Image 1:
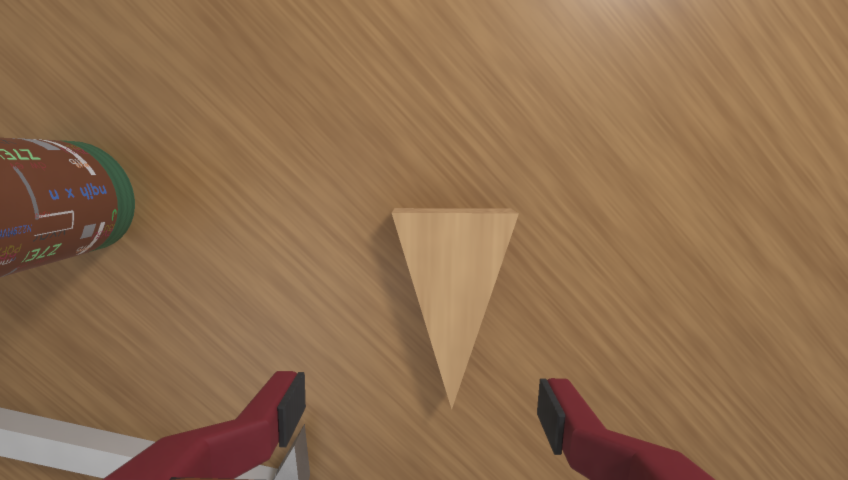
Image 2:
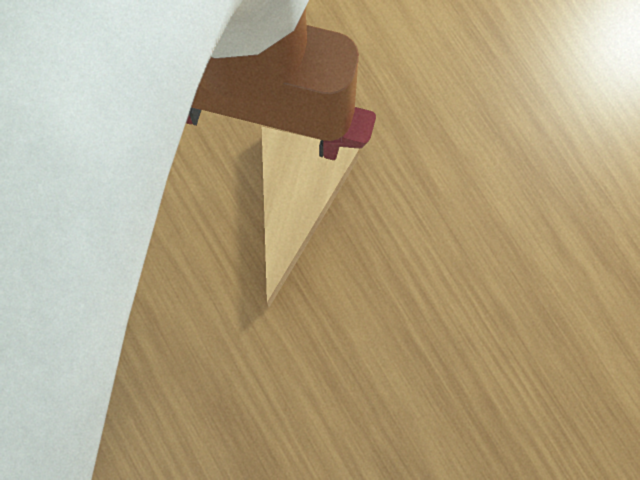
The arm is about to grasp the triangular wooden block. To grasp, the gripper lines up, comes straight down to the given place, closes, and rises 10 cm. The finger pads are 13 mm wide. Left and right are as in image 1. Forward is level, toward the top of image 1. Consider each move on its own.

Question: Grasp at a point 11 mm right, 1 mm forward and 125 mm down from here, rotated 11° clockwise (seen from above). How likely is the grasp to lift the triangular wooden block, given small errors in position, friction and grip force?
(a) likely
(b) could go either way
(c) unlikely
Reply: a

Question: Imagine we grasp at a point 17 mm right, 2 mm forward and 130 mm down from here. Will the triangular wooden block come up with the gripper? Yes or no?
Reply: Yes

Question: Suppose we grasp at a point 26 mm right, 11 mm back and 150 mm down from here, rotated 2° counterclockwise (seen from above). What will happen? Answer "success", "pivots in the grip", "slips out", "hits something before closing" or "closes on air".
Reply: hits something before closing

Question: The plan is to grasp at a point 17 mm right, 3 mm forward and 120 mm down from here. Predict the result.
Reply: It's held firmly, and lifts cleanly.

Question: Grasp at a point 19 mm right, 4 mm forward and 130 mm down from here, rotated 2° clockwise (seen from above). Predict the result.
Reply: It's held firmly, and lifts cleanly.

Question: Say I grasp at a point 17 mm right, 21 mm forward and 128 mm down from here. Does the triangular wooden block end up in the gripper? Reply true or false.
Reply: true

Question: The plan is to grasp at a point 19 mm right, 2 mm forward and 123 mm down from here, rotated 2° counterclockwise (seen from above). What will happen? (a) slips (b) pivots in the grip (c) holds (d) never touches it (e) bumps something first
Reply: c
